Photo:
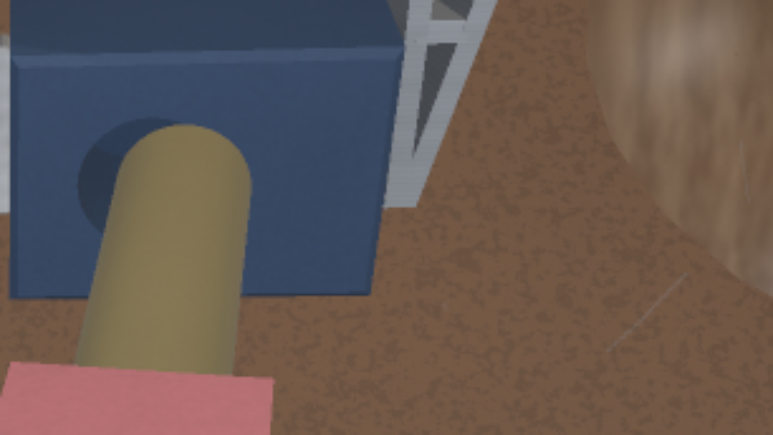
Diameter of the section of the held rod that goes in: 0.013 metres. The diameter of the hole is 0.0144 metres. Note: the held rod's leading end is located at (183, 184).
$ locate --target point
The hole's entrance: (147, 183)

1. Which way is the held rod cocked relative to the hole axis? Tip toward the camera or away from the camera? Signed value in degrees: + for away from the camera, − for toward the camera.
2
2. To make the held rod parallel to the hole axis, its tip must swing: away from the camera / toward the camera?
Toward
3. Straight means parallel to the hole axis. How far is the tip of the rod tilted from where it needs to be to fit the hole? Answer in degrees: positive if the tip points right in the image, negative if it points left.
+8°
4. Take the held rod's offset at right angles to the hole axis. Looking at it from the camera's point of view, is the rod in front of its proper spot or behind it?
front
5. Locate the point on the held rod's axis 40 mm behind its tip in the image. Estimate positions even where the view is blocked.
(147, 399)
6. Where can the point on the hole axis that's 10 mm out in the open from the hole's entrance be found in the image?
(153, 229)
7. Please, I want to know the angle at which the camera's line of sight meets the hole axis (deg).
27°
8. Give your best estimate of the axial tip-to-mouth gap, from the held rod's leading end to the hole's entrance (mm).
7.6 mm
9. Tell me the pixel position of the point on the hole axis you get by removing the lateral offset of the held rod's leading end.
(152, 218)
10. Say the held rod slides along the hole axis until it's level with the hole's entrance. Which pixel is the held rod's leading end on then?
(178, 150)
